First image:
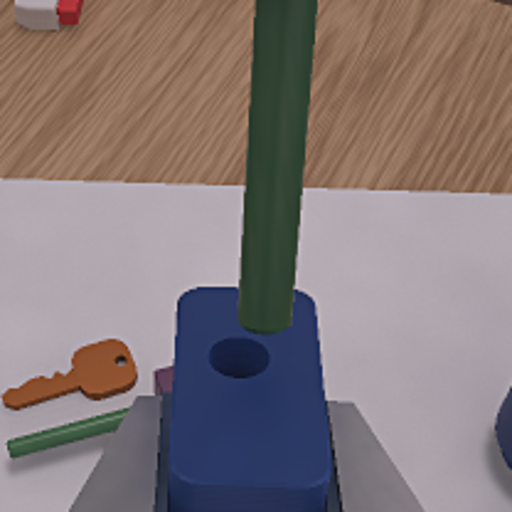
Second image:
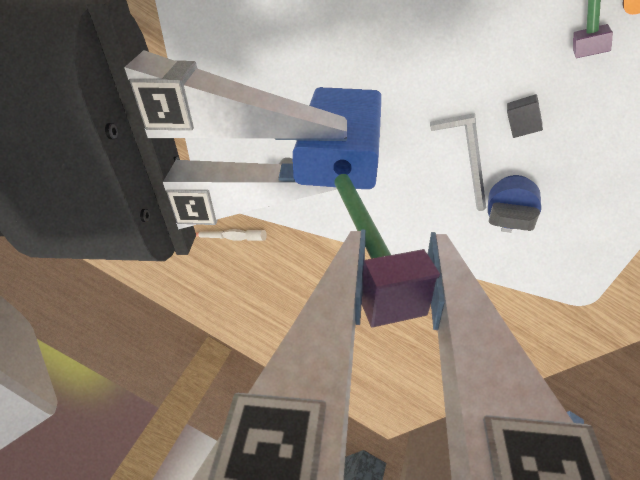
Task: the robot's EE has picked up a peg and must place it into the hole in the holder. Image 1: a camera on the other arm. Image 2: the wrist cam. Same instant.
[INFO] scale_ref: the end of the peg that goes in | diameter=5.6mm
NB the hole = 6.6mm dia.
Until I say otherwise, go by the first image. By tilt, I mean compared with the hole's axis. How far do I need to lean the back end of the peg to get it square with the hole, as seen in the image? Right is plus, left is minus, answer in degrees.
2°
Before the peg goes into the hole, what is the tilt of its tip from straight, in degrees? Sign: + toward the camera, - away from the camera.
+22°
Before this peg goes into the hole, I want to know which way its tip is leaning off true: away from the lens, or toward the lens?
Toward the lens
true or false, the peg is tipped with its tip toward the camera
true
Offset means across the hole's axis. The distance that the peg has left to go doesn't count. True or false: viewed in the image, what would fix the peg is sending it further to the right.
False
